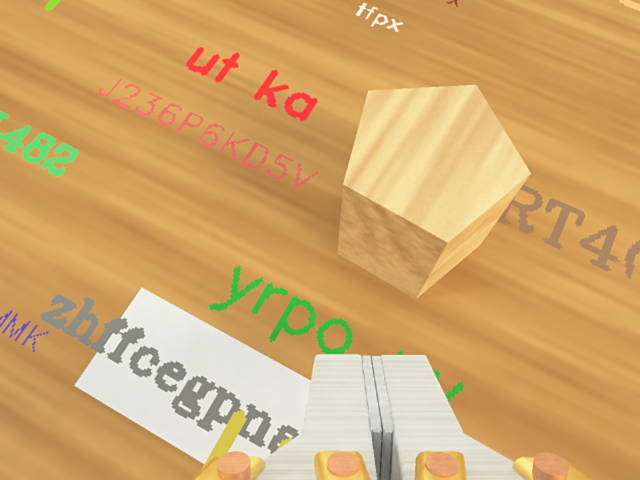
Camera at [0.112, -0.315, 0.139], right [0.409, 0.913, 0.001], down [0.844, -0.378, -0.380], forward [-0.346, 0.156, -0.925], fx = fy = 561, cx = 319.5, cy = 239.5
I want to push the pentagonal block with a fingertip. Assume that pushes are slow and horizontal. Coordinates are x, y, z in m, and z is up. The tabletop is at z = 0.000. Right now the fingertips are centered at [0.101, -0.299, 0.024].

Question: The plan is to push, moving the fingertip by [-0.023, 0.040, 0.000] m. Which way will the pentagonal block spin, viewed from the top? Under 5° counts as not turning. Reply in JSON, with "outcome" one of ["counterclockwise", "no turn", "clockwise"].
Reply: {"outcome": "counterclockwise"}

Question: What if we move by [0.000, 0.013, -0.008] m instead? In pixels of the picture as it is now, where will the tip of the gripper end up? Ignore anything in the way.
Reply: [420, 360]

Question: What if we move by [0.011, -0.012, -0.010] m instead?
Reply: [337, 459]
